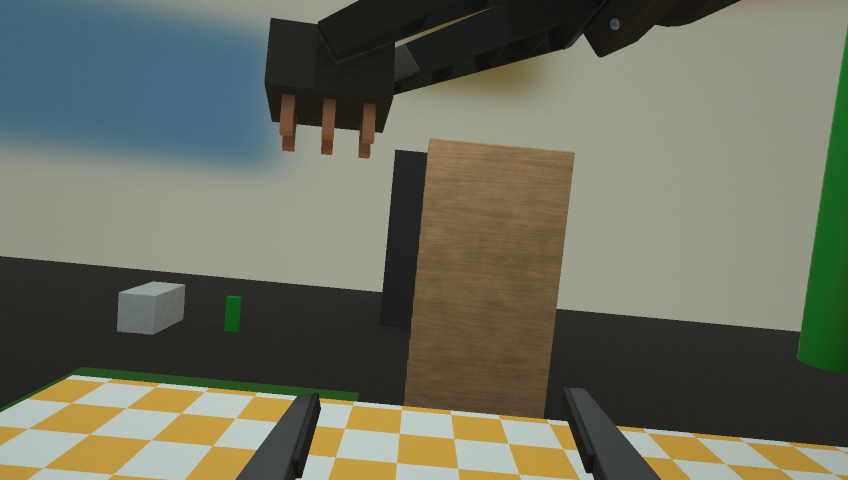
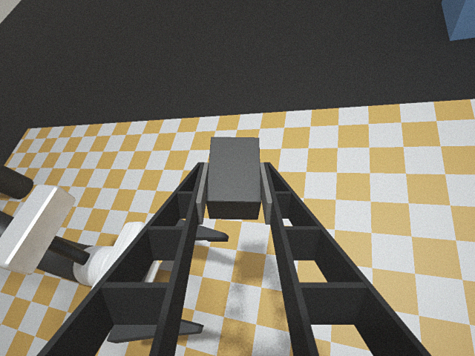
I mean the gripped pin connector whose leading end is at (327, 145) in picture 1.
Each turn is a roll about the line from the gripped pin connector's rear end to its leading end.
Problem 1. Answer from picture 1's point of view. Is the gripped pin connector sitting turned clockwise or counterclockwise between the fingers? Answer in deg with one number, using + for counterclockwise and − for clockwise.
1.2
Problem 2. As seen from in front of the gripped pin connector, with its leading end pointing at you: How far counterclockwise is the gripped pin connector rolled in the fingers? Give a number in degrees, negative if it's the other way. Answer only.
1.2
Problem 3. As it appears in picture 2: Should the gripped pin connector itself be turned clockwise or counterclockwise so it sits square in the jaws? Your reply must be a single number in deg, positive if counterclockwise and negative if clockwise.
1.2
